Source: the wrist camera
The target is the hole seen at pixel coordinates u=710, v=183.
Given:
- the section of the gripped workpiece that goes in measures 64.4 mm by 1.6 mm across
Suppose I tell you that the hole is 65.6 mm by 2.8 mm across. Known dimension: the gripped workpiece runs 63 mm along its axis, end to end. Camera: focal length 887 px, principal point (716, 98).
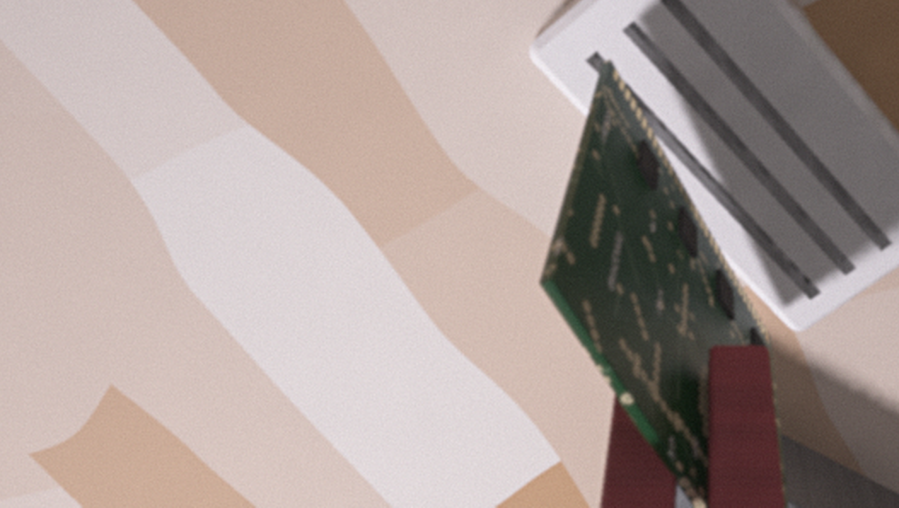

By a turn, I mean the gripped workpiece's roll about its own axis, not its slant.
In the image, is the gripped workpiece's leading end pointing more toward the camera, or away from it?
Away

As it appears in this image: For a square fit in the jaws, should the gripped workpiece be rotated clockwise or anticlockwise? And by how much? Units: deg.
Clockwise, 27°
